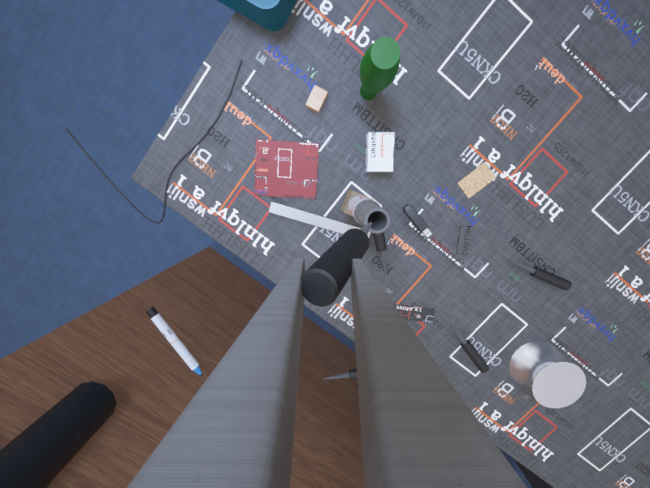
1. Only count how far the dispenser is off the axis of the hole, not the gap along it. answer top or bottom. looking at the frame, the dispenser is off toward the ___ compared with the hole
top
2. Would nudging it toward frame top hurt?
Yes
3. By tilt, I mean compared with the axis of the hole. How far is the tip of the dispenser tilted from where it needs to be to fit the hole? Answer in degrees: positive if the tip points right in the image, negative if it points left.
+18.7°
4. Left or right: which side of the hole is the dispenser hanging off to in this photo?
left
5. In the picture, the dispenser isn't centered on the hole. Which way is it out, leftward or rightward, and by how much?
Leftward, 8.7 mm
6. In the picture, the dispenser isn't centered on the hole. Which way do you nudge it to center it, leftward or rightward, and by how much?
Rightward, 8.7 mm
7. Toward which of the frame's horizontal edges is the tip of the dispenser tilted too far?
Toward the top edge
